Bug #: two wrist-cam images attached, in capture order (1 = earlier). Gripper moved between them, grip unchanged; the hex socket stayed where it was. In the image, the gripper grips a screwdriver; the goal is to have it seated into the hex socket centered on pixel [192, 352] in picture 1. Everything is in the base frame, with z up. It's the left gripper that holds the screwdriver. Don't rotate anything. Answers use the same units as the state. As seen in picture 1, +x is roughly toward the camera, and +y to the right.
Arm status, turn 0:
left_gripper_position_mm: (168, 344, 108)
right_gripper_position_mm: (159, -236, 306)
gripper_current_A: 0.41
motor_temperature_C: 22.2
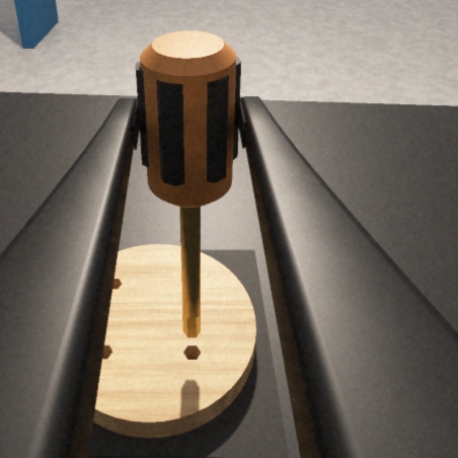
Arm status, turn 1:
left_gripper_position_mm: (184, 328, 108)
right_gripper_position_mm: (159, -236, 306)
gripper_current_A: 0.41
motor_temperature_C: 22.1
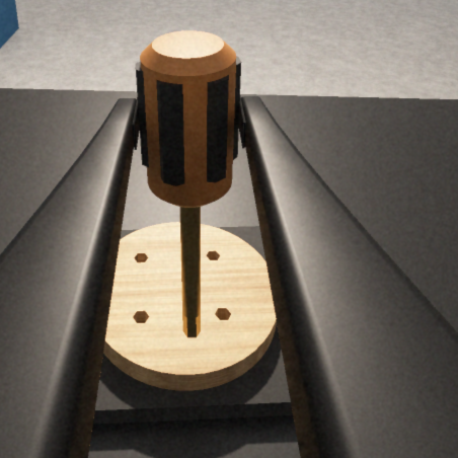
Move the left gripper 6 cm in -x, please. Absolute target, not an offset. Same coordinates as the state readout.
(124, 328, 108)
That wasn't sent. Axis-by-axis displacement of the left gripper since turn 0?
(16, -16, 0)
